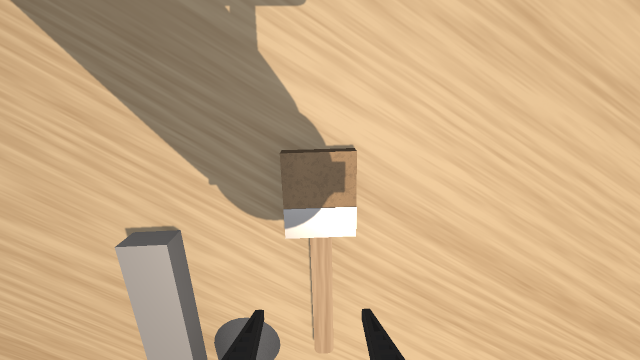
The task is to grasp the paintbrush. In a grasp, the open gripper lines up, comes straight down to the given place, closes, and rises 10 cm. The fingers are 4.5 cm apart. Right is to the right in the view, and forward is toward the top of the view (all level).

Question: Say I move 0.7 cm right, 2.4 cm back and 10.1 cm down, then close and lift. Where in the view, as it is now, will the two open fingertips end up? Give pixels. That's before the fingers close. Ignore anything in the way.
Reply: (294, 246) and (349, 245)

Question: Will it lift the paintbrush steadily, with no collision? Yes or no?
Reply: No

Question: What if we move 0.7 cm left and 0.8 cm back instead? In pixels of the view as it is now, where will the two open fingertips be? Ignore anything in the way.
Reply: (249, 329) and (345, 328)

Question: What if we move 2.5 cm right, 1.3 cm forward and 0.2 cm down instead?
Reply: (317, 286) and (415, 285)

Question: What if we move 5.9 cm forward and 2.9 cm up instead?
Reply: (237, 225) and (385, 225)

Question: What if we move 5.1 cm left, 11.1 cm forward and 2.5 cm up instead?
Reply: (20, 39) and (198, 41)

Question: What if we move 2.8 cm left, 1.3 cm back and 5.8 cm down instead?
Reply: (236, 266) and (304, 265)
